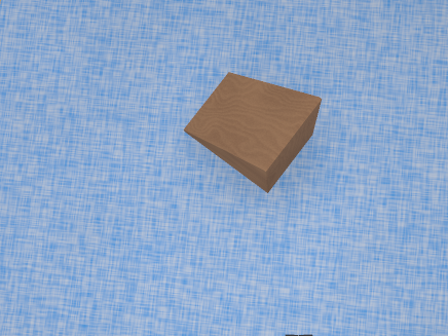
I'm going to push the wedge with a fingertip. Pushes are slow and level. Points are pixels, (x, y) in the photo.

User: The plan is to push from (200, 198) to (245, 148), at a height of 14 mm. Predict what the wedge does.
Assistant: It slides along with almost no turn.
